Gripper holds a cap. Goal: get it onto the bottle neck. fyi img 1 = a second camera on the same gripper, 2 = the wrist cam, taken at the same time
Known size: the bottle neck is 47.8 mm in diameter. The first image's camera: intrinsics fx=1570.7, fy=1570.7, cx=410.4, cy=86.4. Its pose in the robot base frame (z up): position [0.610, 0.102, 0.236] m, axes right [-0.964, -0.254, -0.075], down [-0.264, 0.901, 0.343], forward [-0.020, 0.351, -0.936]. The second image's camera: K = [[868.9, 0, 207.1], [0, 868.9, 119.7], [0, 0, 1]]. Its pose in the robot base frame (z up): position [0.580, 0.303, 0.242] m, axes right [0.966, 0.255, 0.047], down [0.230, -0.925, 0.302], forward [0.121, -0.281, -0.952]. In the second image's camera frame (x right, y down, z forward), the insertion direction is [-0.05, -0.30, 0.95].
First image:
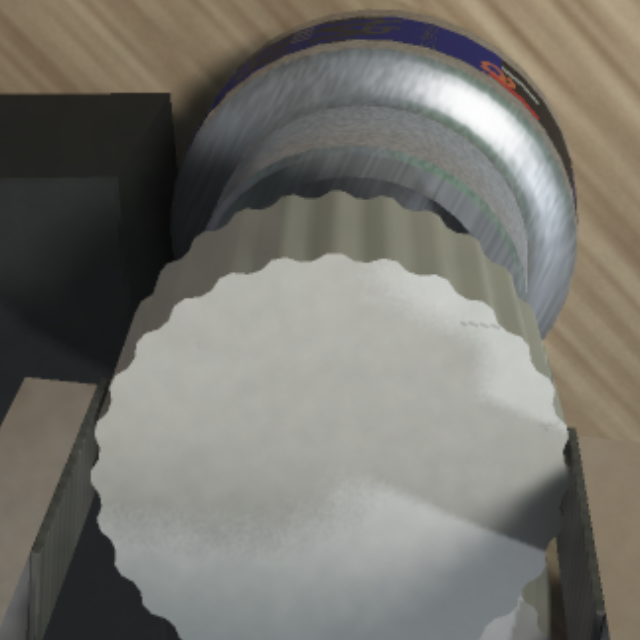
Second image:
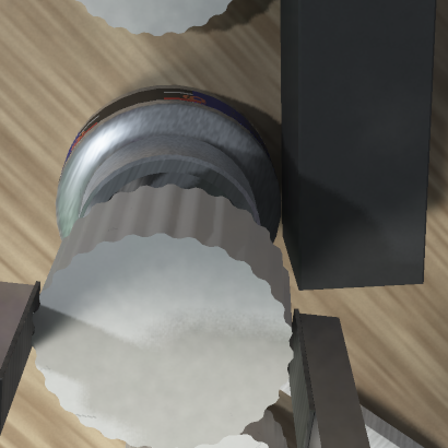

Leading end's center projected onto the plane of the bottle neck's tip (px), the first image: [356, 304]

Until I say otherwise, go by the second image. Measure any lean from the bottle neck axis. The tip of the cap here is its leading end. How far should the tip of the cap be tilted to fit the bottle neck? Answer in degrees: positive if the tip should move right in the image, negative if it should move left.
-6°

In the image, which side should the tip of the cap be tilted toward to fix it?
Left
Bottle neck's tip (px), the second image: [169, 243]

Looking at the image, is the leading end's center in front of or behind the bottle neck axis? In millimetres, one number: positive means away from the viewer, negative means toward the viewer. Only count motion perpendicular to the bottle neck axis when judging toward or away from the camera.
0.0

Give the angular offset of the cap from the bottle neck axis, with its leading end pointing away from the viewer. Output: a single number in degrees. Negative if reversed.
-5
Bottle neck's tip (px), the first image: [357, 304]
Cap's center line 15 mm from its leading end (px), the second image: [164, 330]
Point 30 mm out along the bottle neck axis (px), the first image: [331, 419]
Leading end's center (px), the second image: [170, 290]
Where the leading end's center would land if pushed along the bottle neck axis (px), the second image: [170, 243]
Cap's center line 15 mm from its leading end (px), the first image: [333, 452]
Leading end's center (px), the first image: [335, 395]
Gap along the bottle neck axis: 24.4 mm

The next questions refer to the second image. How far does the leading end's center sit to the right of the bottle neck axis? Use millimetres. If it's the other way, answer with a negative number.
0.2
